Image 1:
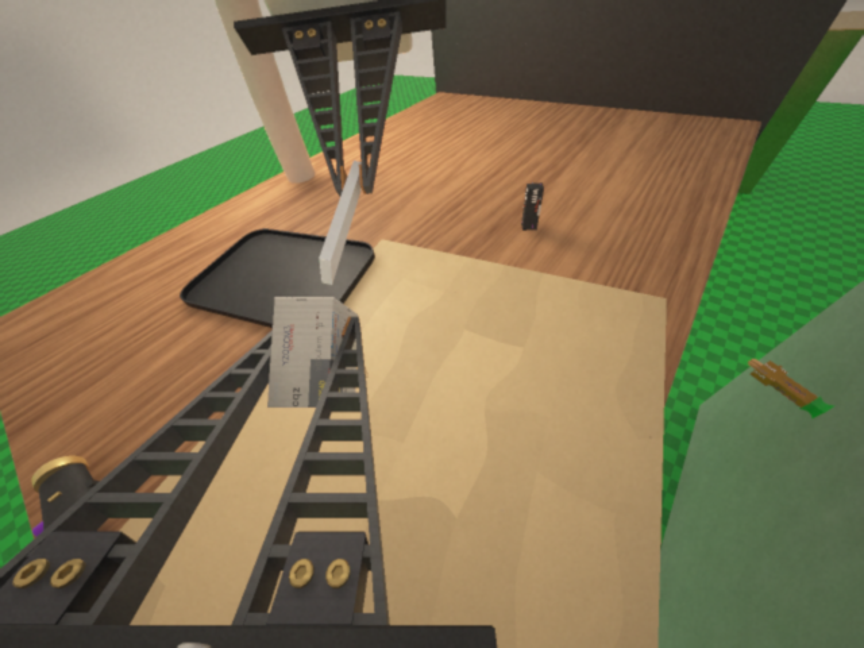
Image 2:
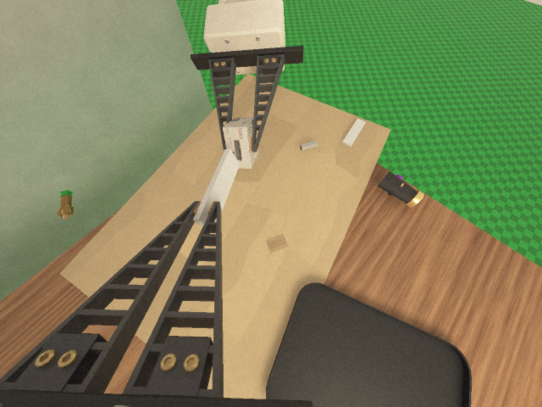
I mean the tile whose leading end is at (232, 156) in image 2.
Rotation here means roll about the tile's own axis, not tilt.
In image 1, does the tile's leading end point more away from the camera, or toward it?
Toward
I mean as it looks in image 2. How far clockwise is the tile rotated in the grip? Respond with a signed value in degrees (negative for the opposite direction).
-19
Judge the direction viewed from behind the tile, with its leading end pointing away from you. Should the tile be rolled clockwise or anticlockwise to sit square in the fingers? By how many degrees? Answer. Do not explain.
19 degrees clockwise
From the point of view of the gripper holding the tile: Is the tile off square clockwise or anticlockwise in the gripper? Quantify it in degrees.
19 degrees anticlockwise
